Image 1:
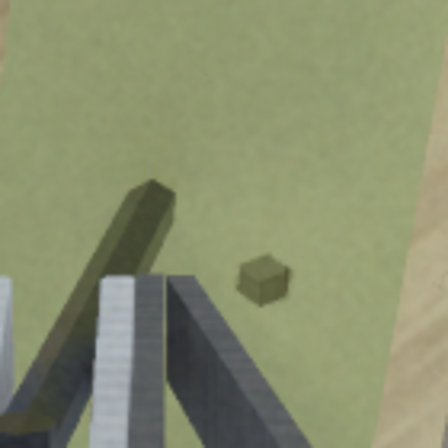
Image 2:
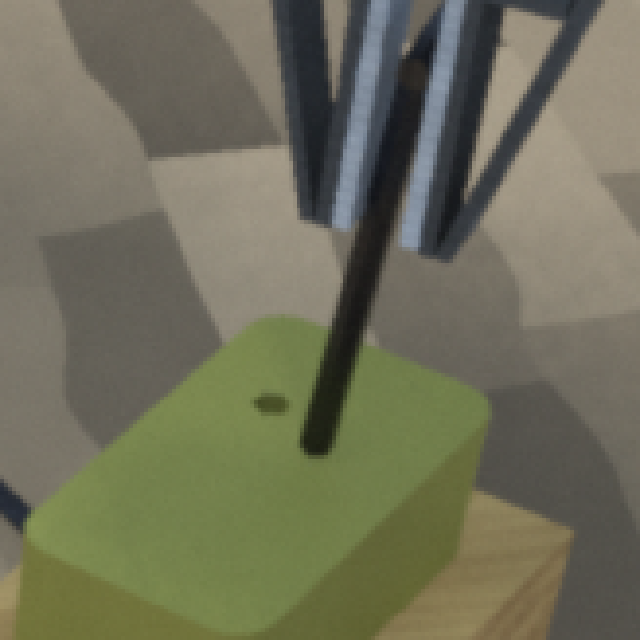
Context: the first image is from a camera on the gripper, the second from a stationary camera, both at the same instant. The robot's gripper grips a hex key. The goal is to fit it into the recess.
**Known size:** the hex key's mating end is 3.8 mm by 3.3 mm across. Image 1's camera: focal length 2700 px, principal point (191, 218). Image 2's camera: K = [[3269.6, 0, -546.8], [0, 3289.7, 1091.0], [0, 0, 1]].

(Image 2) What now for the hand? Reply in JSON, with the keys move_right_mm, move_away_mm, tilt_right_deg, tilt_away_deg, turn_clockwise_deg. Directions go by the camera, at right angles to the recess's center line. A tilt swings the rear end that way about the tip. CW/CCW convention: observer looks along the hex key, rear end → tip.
{"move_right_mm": -5.5, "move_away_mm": 8.8, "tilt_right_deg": -3, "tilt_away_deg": 11, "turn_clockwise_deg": 7}
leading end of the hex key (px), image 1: (152, 204)
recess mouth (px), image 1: (263, 282)
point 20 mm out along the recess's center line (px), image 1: (270, 413)
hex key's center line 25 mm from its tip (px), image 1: (100, 304)
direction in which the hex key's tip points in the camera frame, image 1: [0.11, -0.25, 0.96]
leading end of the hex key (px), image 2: (315, 446)
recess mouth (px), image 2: (271, 402)
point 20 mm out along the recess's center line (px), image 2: (298, 247)
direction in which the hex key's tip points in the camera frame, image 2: [0.03, 0.52, 0.86]
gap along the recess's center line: 1.4 mm
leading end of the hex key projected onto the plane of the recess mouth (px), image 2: (313, 456)
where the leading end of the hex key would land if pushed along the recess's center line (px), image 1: (152, 196)
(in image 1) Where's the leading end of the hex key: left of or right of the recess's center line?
left
